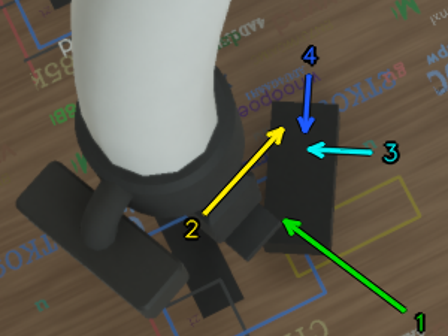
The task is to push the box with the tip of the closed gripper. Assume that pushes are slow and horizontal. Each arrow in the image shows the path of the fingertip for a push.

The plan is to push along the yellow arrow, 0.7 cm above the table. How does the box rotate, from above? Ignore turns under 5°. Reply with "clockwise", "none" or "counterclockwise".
clockwise
